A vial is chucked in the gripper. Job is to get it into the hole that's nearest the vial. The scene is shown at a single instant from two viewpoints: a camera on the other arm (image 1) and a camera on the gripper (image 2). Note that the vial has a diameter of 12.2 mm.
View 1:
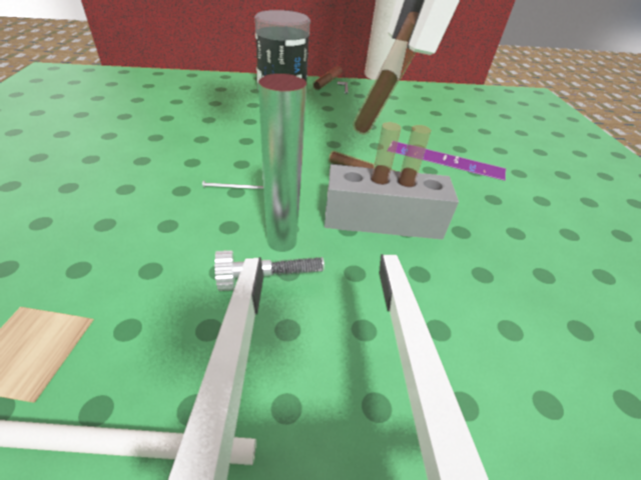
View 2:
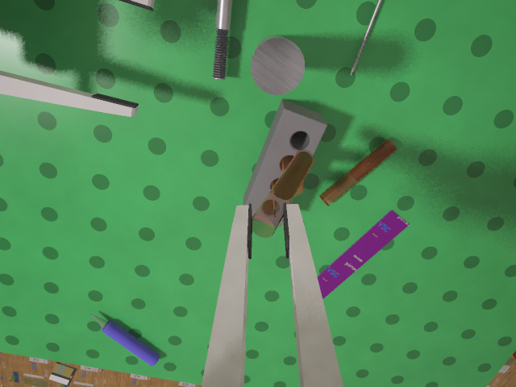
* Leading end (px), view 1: (360,128)
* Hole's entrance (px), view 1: (353,176)
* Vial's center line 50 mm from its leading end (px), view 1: (398,60)
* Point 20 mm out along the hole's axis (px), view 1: (357,150)
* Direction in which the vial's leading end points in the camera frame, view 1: [-0.28, 0.44, 0.86]
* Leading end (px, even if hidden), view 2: (305,157)
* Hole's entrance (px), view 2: (300,141)
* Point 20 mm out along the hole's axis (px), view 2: (303,150)
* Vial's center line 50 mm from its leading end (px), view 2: (277,201)
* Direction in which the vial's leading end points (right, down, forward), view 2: [0.37, -0.52, 0.77]
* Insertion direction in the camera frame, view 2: [0.01, -0.44, 0.90]
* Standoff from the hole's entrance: 36.6 mm
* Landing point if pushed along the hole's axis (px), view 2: (299,140)
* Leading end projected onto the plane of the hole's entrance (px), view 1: (353,176)
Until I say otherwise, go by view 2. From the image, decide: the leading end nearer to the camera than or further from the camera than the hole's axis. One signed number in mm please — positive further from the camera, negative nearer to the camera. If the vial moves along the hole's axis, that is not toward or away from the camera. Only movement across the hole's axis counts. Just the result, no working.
-0.9
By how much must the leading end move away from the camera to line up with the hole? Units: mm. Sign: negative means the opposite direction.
0.9
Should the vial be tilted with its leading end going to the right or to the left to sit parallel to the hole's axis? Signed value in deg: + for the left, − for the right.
23
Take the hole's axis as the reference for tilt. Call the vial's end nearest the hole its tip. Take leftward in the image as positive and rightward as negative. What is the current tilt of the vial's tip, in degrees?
-23°
